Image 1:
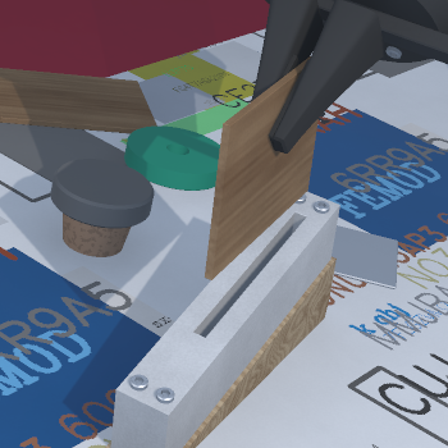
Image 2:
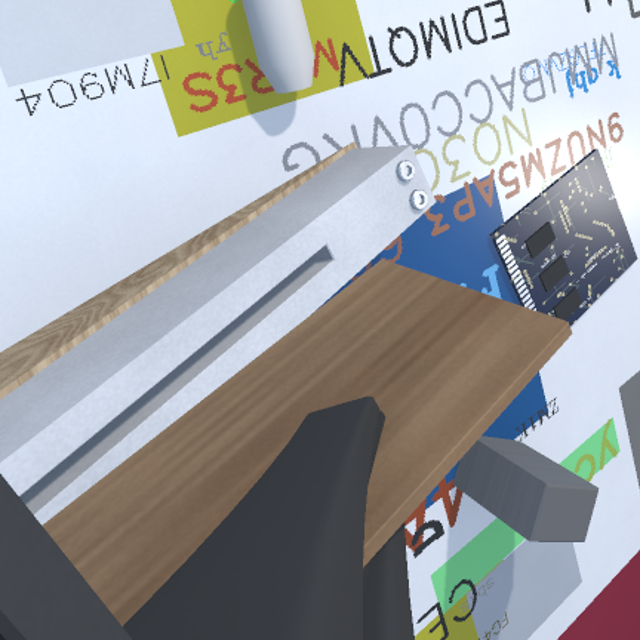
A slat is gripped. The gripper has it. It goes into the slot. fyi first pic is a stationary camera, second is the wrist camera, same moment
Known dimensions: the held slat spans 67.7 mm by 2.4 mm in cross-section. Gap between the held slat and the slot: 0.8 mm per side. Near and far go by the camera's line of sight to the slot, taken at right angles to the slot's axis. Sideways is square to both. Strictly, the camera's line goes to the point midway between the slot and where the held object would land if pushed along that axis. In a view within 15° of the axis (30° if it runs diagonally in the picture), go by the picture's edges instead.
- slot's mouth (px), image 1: (252, 270)
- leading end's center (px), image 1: (258, 232)
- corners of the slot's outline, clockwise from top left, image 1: (295, 211), (306, 216), (205, 336), (193, 331)
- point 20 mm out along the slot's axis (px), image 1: (259, 220)
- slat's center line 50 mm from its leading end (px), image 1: (278, 85)
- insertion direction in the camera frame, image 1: [-0.06, 0.85, 0.52]
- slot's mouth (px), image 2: (198, 363)
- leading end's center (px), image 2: (238, 378)
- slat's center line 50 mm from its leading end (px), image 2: (412, 499)
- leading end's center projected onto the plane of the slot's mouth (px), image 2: (195, 365)
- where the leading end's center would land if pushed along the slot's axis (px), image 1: (253, 269)

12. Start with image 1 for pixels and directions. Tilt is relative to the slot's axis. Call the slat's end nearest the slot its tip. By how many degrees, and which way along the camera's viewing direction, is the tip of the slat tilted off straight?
9° toward the camera

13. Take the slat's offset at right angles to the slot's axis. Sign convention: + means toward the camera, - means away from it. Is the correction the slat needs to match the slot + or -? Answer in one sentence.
The correction is +.

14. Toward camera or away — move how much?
1 mm toward the camera.

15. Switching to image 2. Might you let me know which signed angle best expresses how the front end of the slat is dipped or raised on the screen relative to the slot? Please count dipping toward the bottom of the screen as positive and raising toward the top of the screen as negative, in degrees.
-9°
